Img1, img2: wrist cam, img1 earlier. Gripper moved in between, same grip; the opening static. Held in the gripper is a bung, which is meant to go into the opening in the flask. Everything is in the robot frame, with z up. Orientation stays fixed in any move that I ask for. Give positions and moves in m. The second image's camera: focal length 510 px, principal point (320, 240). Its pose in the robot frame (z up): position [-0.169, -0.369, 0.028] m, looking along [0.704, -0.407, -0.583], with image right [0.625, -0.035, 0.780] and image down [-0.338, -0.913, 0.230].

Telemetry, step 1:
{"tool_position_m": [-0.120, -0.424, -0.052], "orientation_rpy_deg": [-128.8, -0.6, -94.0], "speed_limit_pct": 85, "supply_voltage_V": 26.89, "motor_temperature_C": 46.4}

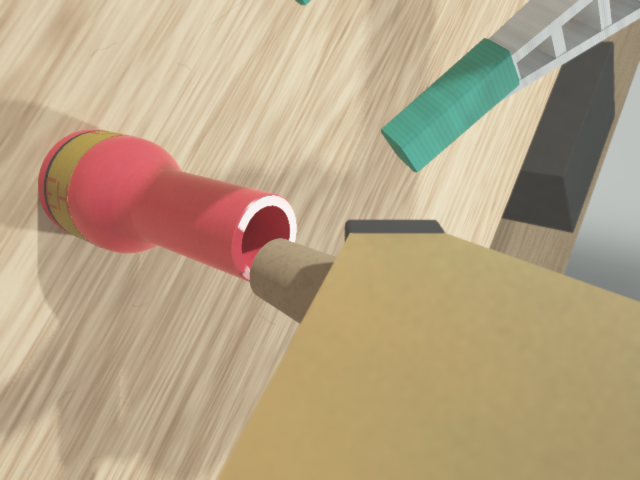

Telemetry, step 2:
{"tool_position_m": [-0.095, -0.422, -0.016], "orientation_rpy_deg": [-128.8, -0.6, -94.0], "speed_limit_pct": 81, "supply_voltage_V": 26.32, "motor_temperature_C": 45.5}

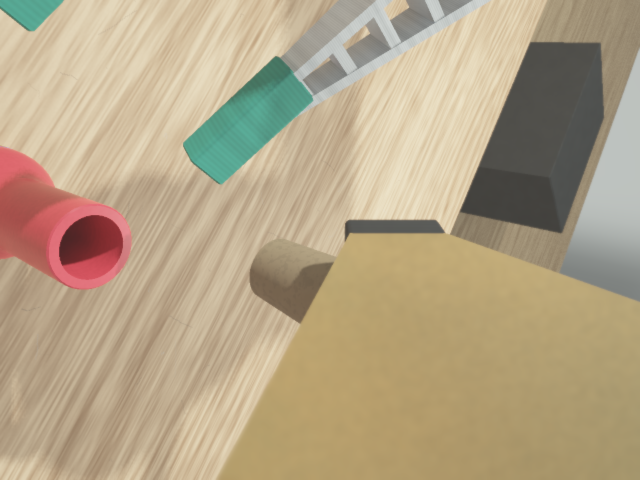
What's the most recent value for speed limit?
81%

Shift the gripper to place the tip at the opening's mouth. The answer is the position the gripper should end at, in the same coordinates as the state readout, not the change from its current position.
[-0.114, -0.421, -0.059]

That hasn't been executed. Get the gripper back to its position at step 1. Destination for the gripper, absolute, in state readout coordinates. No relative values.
[-0.120, -0.424, -0.052]

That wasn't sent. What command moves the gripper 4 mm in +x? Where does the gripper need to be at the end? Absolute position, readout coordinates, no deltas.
[-0.091, -0.422, -0.016]
